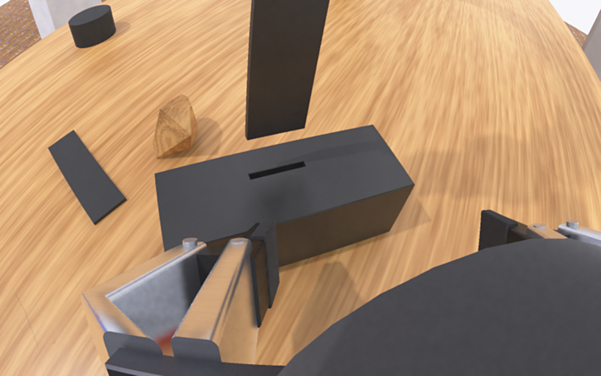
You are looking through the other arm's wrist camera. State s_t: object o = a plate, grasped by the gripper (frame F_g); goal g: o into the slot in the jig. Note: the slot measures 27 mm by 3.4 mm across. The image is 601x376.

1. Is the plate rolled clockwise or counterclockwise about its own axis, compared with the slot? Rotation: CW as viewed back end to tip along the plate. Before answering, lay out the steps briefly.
Across its tip, its midline runs from (246, 138) to (303, 126)
Matched to the slot, that would run from (245, 137) to (304, 128)
So it's rolled about 4° counterclockwise
Answer: counterclockwise
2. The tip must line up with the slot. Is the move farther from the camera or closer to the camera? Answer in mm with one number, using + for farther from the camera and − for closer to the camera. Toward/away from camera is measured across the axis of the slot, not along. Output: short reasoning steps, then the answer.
Tip at (275, 132), slot at (277, 169)
Gap along the axis ≈ 19.5 mm
Pushed straight in, it lands at (275, 162)
Its miss has a component of 7.2 px farther from the camera
Scale that way ≈ 1.62 px/mm
Offset = 7.2 / 1.62 = 4.4 mm
Answer: -4.4
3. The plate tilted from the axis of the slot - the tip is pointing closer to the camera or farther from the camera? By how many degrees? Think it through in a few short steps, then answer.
Tip at (275, 132)
50 mm back along its center line: (288, 23)
If it were straight, that would be at (278, 24)
The difference has a component of 1.9 px farther from the camera
At about 1.21 px/mm, that's 1.9 / 1.21 = 1.6 mm
Its back end leans asin(1.6 / 50) = 2° that way, so its tip points closer to the camera
Answer: 2° closer
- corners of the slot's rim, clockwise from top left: (248, 173), (303, 160), (306, 165), (250, 179)
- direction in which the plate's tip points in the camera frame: [-0.13, 0.63, 0.77]
